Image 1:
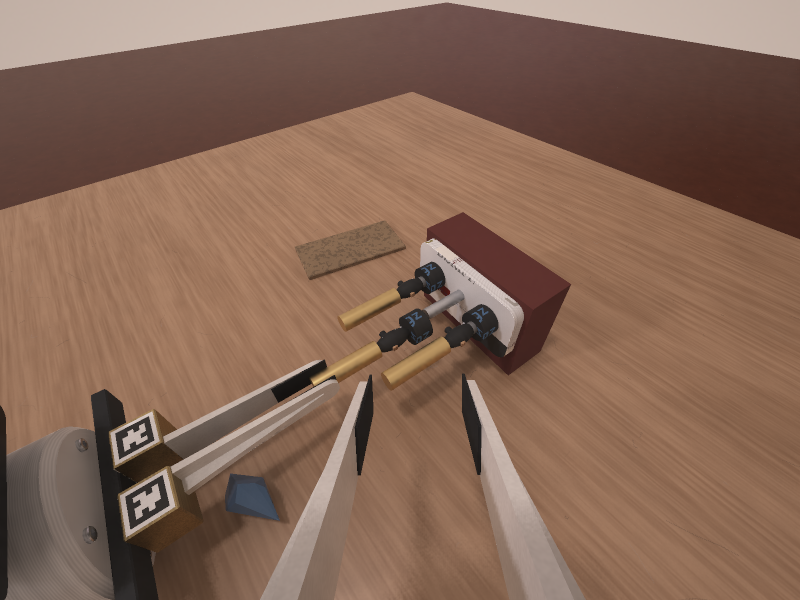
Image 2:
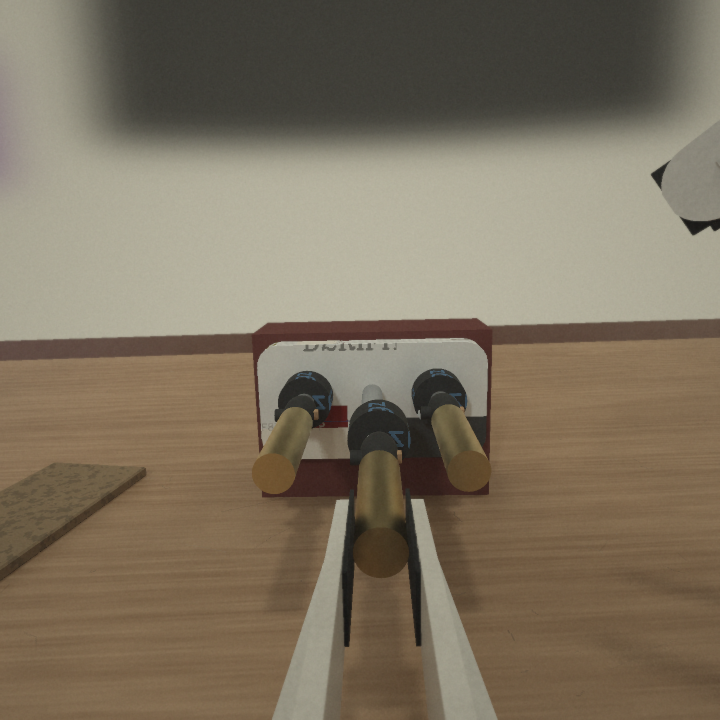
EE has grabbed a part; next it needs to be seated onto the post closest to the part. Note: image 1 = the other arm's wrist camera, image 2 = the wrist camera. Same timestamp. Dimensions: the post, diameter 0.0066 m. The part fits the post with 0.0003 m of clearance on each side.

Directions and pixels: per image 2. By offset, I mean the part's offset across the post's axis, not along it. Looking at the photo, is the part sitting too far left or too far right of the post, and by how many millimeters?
Too far right, 2 mm
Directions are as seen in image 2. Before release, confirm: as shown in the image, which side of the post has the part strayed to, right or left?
Right
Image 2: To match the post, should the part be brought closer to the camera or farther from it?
Closer
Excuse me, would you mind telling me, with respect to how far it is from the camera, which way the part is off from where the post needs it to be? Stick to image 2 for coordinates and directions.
Too far from the camera
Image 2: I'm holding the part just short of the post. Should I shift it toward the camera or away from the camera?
I should shift it toward the camera.
